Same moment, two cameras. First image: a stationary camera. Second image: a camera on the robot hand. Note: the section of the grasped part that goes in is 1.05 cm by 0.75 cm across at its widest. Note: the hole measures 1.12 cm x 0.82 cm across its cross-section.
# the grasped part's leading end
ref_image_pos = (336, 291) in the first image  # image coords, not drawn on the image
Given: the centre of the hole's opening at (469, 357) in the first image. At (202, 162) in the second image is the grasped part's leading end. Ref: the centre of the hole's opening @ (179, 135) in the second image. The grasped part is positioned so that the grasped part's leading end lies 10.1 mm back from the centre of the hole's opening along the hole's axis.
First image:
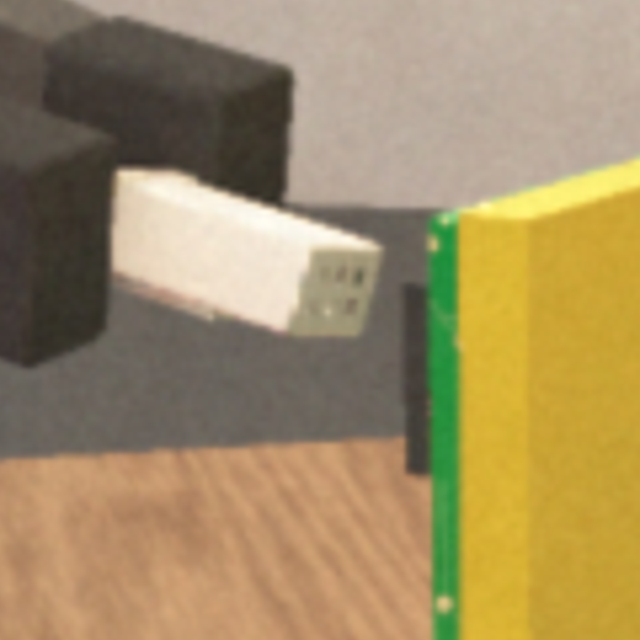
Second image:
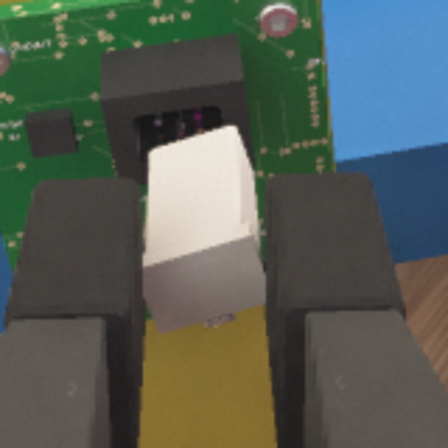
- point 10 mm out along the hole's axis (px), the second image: (184, 194)
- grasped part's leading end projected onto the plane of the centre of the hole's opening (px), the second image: (196, 103)
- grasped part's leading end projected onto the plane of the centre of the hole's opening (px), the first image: (449, 303)
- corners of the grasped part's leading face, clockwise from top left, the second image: (148, 149), (234, 122), (255, 176), (169, 201)
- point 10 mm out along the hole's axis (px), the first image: (358, 343)
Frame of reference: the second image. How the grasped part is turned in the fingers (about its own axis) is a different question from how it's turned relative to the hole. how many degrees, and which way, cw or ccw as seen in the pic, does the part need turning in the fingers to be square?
18° cw
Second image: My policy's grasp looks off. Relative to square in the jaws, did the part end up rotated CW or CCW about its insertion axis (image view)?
CCW
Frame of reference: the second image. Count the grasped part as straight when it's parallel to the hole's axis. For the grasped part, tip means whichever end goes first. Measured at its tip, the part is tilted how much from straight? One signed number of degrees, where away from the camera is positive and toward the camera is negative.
+11°
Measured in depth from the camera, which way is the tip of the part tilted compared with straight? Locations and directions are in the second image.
Away from the camera
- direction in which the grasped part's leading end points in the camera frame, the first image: [0.67, 0.30, -0.68]
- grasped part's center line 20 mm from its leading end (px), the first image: (136, 221)
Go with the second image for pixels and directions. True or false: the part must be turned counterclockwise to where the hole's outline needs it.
False
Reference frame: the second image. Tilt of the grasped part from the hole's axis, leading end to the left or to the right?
right
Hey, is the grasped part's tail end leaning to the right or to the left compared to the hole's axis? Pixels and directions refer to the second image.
left
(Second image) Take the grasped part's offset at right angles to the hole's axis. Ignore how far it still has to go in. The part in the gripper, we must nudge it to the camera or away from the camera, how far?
Away from the camera, 4.9 mm.
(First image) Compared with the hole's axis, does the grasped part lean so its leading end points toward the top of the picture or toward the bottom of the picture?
down
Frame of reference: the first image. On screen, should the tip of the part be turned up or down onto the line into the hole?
up
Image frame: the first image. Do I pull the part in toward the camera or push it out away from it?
Push it out away from the camera, 3.8 mm.
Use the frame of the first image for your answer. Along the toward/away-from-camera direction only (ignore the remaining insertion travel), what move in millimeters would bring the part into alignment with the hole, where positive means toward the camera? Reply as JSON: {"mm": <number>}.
{"mm": -3.8}
